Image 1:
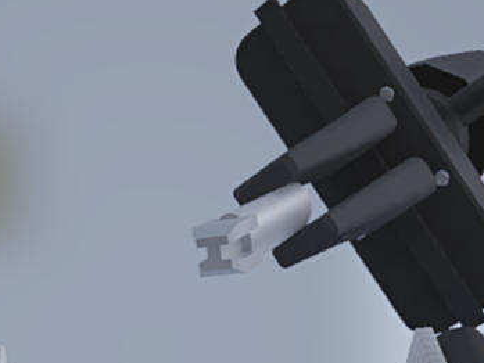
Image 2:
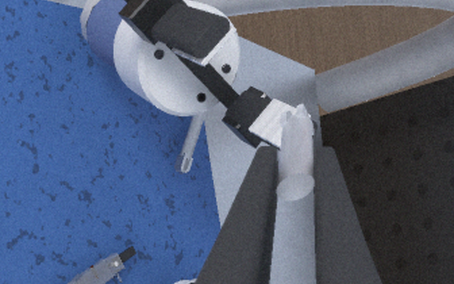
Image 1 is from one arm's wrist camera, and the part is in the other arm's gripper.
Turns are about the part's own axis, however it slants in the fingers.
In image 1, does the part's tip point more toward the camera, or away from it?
toward
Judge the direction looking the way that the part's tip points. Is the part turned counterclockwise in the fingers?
yes
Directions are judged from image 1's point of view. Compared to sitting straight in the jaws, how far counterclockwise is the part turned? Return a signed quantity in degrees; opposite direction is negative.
-26.3
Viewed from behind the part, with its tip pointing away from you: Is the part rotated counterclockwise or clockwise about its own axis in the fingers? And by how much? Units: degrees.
counterclockwise, 26.3 degrees
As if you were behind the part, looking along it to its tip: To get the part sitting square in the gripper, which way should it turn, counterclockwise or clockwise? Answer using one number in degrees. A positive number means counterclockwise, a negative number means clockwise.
-26.3
